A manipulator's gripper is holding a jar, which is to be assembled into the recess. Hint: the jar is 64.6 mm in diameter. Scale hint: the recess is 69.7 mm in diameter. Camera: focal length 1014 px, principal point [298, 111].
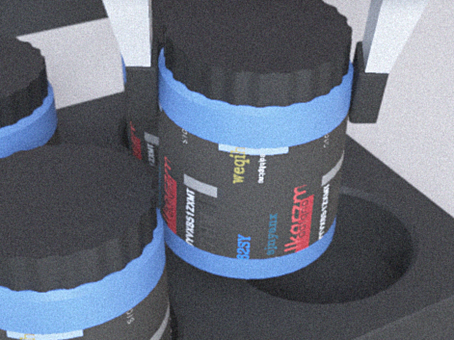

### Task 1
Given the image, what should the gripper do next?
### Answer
Tilt the jar's top 4° to the left and 3° further from the camera, pivoting on its bottom. Move the jar 27.4 mm to the right. Then push it straight in.
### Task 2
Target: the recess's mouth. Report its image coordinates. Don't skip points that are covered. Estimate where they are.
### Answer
[320, 239]
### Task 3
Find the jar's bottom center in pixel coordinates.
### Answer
[247, 222]
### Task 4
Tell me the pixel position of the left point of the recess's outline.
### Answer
[227, 239]
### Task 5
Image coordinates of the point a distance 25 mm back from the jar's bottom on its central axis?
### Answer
[250, 168]
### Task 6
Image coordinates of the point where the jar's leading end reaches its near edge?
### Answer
[243, 278]
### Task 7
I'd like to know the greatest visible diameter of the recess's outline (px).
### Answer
185
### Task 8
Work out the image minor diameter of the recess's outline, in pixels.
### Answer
112
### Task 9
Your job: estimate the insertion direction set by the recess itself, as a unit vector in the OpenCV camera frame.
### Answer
[-0.01, 0.87, 0.50]
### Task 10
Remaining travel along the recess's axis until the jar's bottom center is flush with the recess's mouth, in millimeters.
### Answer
9.0 mm
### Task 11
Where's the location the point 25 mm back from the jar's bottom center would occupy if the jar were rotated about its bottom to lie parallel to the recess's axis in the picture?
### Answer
[245, 165]
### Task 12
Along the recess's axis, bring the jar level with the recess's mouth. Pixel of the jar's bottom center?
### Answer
[247, 242]
